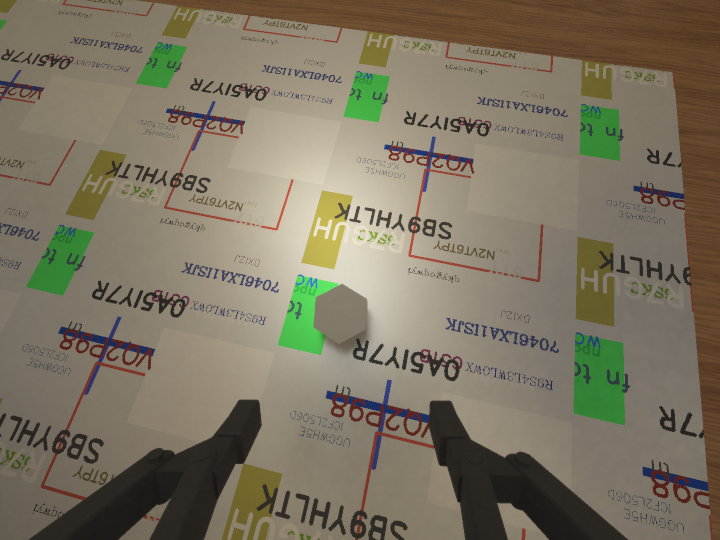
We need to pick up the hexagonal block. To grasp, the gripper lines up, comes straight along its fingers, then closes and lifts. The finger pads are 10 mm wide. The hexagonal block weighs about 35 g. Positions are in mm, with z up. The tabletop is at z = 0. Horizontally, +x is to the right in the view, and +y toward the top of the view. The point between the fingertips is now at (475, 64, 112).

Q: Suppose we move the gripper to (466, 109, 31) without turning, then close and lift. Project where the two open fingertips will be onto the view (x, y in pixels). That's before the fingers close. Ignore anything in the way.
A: (292, 324) and (389, 324)

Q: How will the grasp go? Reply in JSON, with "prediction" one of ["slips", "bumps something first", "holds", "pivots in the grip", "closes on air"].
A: {"prediction": "holds"}

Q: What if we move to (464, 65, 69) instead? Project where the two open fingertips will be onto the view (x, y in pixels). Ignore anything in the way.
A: (267, 398) and (393, 399)

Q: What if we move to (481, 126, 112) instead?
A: (287, 267) and (434, 266)
